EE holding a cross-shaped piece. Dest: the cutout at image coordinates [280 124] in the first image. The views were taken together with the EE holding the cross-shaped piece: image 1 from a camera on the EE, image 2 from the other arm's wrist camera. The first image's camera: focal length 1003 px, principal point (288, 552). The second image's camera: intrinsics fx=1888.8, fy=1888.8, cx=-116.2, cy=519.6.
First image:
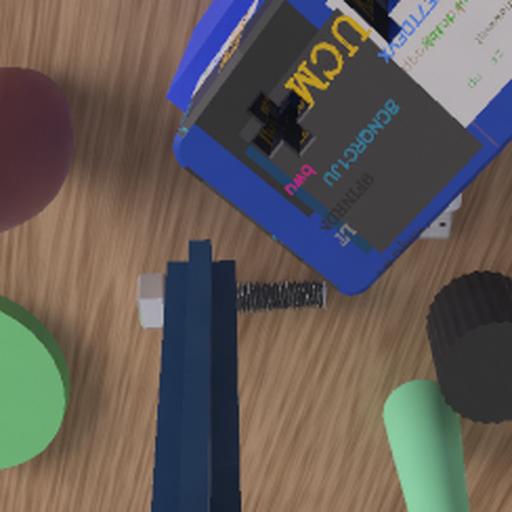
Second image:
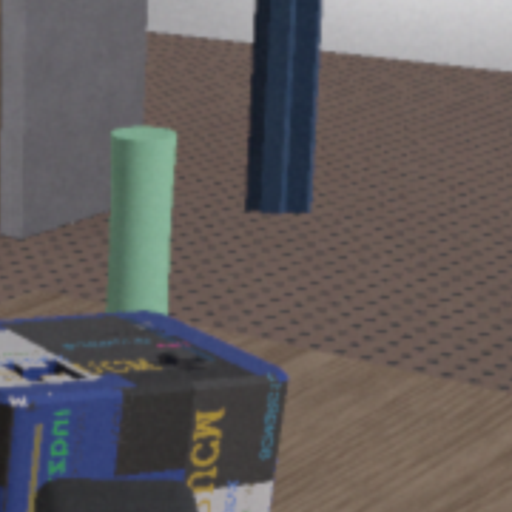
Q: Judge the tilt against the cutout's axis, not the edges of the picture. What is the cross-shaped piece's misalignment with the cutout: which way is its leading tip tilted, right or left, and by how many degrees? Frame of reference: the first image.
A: Left, 8 degrees
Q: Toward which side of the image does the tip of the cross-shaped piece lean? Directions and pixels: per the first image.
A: Left
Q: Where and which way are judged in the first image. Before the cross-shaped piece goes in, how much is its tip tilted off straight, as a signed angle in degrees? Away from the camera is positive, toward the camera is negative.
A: -4°
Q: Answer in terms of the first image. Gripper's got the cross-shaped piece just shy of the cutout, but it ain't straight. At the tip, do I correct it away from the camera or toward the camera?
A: Away
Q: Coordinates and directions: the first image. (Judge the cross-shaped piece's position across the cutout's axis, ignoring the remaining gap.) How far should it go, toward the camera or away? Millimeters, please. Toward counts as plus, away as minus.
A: +14.0 mm
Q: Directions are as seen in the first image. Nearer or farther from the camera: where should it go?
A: nearer
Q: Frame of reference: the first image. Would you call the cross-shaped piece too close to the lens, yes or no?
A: No
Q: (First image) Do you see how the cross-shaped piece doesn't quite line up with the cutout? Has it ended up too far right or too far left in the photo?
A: It's ended up too far left.
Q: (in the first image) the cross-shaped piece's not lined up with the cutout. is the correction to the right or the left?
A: to the right
